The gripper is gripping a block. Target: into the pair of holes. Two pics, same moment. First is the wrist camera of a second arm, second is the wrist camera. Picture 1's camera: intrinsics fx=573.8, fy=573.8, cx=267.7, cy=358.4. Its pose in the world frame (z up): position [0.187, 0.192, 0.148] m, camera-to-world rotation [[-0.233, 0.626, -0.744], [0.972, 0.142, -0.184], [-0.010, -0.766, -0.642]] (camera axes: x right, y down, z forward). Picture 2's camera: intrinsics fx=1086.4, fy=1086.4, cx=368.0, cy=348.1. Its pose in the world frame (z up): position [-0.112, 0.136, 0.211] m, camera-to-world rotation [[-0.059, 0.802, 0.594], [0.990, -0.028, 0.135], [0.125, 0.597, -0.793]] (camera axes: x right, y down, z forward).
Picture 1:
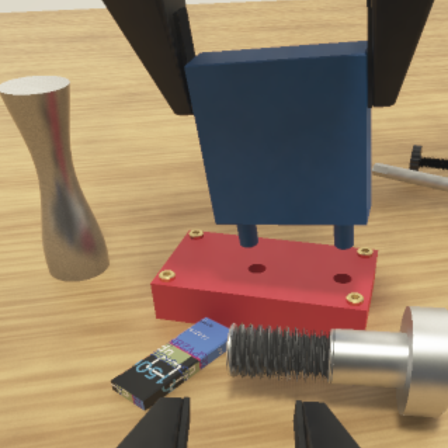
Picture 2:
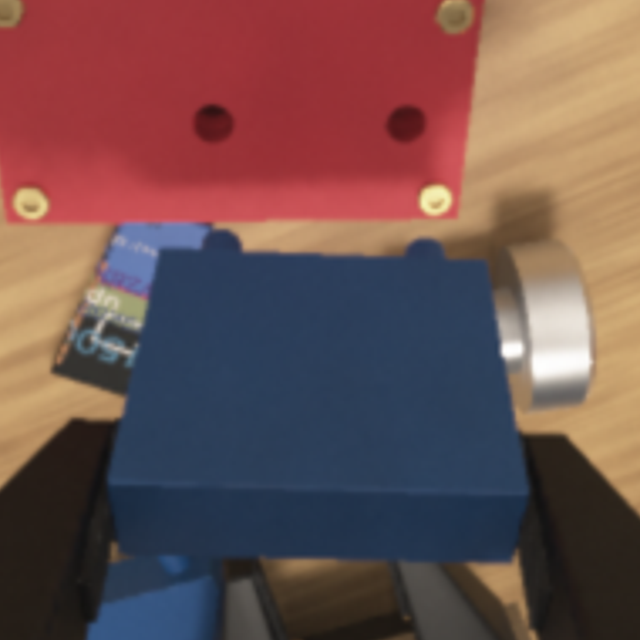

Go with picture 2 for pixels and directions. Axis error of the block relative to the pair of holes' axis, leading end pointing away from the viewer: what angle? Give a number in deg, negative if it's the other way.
-2
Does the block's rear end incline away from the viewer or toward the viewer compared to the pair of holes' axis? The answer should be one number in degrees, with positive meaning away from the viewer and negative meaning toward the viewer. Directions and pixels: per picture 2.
+2
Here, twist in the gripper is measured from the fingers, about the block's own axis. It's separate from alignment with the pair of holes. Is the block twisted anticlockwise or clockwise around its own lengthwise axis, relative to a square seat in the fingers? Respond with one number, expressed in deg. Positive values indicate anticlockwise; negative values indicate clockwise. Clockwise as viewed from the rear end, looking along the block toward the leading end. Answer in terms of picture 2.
0
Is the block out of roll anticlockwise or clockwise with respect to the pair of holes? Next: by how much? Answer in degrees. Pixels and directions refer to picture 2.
0°
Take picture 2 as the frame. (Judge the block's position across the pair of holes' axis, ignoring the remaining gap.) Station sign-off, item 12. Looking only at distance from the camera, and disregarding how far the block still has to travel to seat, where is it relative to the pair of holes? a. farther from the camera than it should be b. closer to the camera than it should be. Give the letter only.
a
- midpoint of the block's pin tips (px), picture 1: [295, 244]
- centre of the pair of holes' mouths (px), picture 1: [299, 273]
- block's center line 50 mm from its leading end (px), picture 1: [282, 110]
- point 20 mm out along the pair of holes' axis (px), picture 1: [300, 230]
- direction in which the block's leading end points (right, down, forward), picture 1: [0.12, 0.74, 0.66]
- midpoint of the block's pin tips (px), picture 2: [323, 247]
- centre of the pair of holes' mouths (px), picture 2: [310, 124]
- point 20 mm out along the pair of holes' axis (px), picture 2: [320, 173]
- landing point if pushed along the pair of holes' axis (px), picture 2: [313, 191]
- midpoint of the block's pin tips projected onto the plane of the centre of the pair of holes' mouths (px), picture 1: [294, 292]
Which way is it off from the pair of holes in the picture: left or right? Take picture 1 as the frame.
Left
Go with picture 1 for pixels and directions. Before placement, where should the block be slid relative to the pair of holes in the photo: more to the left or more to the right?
It should be slid more to the right.
